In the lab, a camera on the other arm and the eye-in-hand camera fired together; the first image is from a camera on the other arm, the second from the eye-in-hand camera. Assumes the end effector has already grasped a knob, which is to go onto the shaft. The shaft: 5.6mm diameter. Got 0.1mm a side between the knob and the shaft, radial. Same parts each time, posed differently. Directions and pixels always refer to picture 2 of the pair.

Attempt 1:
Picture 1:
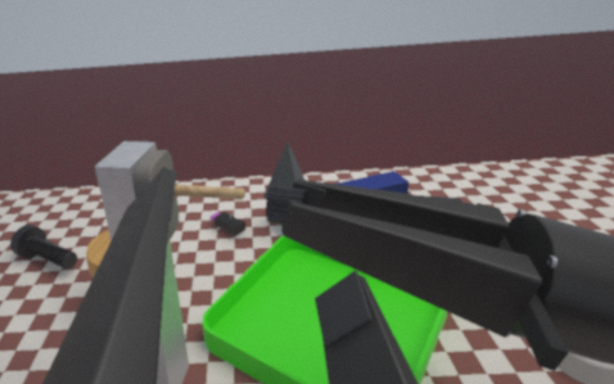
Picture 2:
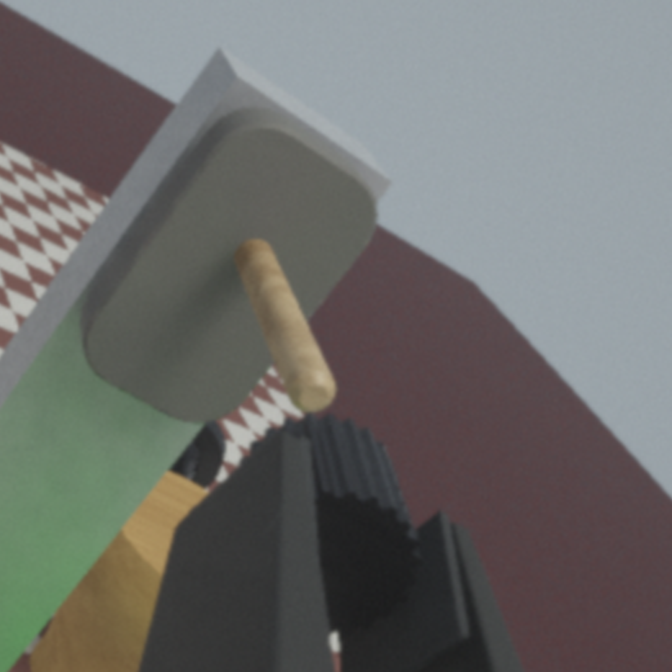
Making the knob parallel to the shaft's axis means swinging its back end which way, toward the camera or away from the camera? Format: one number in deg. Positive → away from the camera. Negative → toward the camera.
7
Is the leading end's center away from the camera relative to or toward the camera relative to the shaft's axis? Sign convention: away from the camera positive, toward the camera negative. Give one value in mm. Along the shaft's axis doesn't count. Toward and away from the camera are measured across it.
2.0
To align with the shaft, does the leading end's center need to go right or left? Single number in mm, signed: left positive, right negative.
-3.7
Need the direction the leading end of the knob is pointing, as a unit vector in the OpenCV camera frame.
[-0.07, -0.33, 0.94]

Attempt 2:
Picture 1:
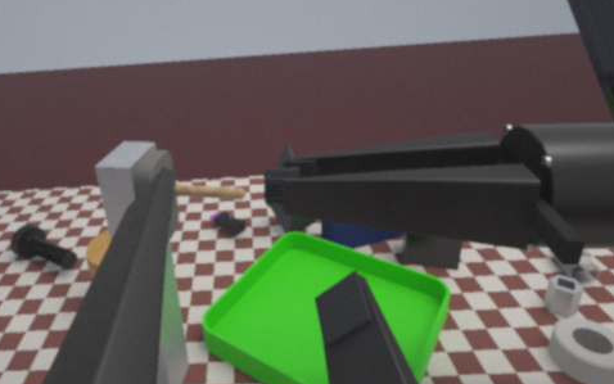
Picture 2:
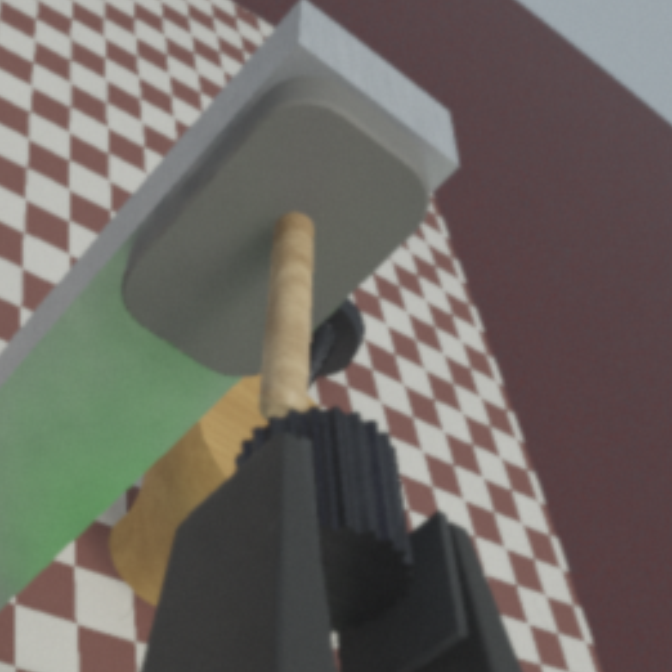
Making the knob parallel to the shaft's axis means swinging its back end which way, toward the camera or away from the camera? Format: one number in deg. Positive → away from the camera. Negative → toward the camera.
-3
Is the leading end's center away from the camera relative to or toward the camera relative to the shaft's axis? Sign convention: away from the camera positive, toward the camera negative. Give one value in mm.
-1.8
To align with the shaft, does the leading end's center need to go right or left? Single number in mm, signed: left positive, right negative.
4.0
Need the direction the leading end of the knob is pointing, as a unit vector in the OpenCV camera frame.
[-0.02, -0.59, 0.81]

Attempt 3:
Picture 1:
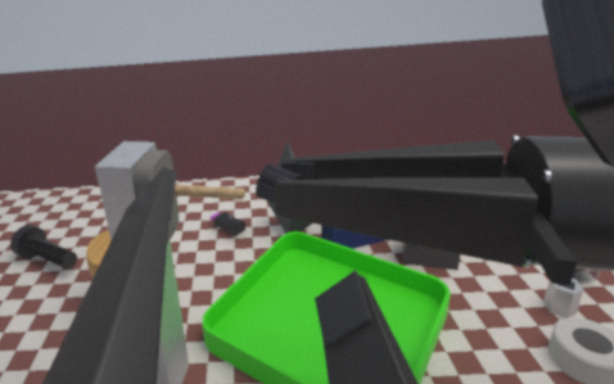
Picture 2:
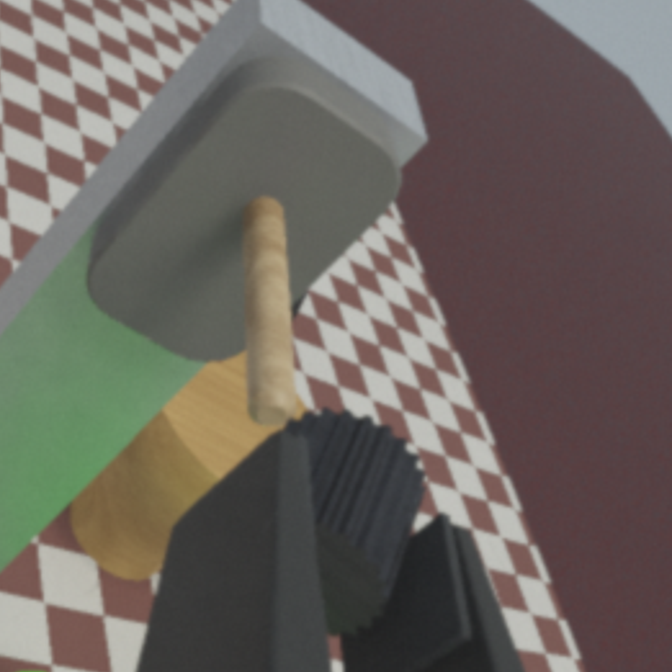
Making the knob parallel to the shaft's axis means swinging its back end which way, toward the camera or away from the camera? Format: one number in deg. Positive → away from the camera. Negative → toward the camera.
5
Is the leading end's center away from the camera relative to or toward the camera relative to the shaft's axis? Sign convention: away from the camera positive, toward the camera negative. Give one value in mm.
0.9
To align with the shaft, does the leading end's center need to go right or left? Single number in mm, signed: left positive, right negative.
7.7
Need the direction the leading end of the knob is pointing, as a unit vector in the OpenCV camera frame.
[0.32, -0.52, 0.79]

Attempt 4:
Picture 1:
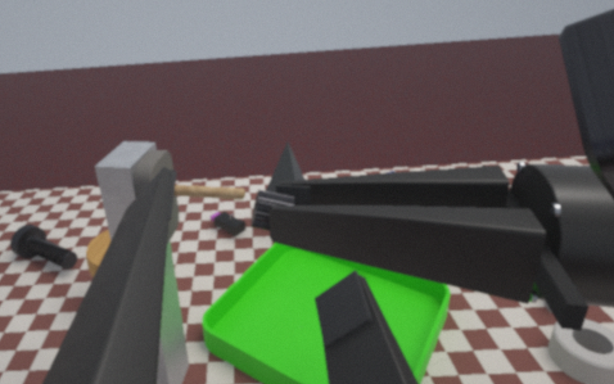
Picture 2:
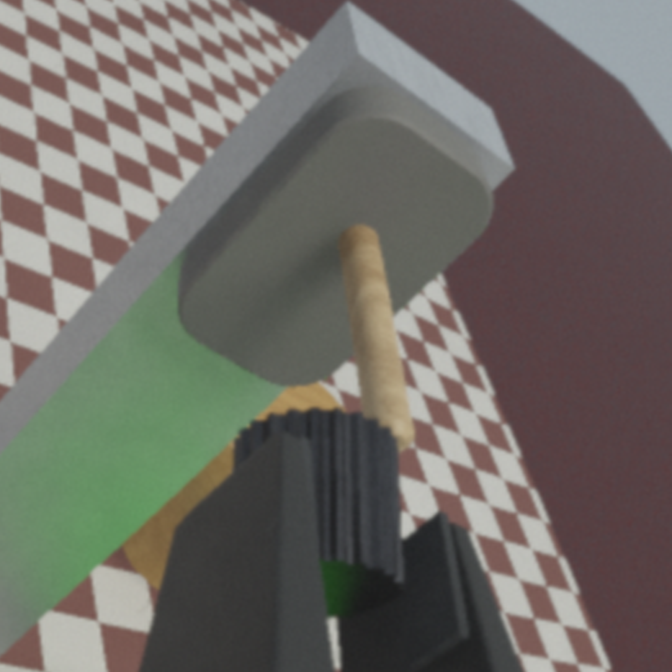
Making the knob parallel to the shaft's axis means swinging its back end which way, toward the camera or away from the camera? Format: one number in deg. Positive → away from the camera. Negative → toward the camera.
-17
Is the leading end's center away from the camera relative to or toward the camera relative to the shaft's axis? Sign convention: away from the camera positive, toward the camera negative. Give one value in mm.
-8.4
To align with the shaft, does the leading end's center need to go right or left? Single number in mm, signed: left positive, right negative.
-8.2
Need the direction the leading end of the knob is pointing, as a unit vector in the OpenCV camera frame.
[0.02, -0.80, 0.60]
